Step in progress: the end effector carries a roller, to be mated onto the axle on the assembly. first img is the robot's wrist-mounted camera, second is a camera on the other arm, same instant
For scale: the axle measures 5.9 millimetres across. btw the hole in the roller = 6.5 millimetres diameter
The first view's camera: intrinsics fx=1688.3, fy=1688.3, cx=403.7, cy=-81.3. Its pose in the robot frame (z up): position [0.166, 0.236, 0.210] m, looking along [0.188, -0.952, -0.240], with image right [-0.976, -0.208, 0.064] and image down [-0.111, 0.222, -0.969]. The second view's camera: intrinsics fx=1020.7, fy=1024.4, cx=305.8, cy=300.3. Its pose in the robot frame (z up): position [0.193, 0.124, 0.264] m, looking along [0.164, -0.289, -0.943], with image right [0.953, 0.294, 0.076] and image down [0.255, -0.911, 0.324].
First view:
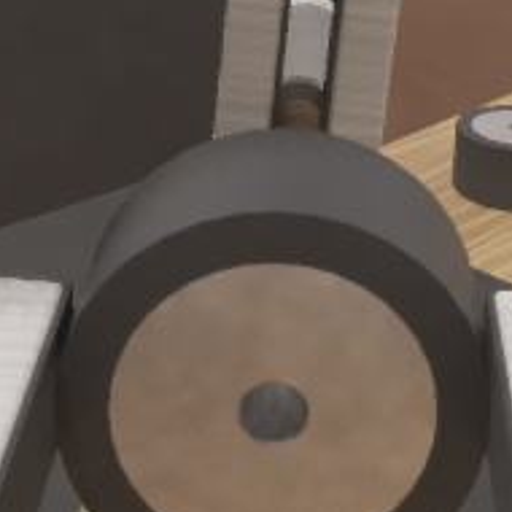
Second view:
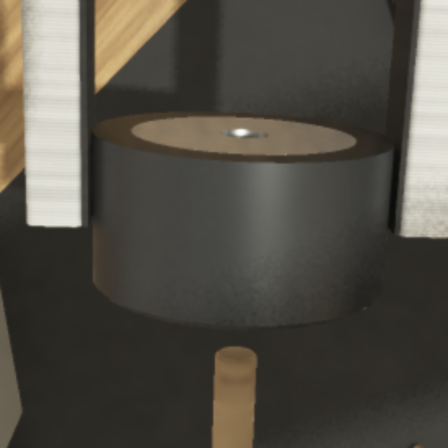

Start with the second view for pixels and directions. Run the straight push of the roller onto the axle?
Yes. It's lined up and straight, so guide it straight on.
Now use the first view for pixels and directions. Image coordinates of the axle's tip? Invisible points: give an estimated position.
(286, 261)
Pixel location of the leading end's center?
(282, 306)
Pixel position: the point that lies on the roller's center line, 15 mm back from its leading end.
(276, 382)
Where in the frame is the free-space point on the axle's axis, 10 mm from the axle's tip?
(282, 304)
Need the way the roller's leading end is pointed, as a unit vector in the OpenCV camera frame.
[-0.03, -0.25, 0.97]
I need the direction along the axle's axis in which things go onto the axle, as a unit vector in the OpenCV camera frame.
[-0.03, -0.25, 0.97]
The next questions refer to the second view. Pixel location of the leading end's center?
(238, 282)
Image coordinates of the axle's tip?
(236, 352)
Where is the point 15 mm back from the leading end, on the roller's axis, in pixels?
(243, 175)
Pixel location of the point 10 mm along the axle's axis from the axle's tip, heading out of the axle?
(238, 285)
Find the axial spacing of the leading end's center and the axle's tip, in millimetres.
10.4
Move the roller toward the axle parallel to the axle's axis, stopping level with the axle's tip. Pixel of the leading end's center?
(236, 352)
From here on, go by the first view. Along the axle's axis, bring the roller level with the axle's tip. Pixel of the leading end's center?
(286, 261)
